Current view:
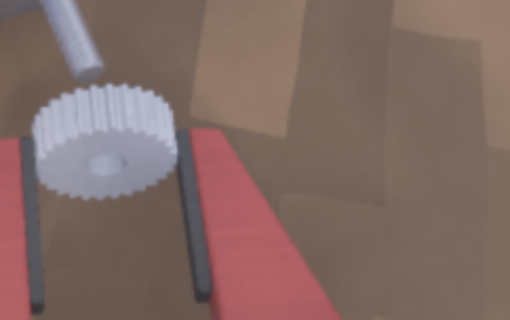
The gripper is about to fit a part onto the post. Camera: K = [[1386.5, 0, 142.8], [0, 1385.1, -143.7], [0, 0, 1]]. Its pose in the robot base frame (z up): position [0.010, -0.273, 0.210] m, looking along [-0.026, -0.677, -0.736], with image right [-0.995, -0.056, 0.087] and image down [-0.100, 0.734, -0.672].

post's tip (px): (89, 74)
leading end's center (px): (102, 122)
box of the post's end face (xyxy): [76, 65, 103, 83]
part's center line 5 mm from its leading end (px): (105, 152)
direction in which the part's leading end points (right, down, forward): [-0.11, -0.75, 0.66]
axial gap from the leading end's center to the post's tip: 7.5 mm
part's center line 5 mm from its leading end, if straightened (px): (114, 150)
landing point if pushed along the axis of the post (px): (84, 81)
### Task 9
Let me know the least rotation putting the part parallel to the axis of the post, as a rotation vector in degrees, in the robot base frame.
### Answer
[0, 0, 15]
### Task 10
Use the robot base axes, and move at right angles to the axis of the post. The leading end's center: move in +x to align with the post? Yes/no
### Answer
no
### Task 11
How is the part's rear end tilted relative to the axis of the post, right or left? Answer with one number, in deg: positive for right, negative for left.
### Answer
-15.0
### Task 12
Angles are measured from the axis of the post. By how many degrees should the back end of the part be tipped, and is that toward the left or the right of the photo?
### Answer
15.0°, toward the right.
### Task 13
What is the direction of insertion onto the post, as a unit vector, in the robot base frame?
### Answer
[0.42, -0.91, 0.00]
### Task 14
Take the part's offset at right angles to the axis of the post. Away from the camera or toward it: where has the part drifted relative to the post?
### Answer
Away from it
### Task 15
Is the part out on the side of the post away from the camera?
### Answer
Yes
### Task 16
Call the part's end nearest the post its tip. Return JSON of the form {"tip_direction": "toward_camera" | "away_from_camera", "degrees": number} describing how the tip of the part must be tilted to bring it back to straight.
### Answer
{"tip_direction": "toward_camera", "degrees": 3.9}
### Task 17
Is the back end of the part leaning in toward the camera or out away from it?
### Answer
toward
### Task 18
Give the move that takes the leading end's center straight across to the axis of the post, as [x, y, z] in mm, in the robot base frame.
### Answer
[-0.7, -0.3, 1.6]
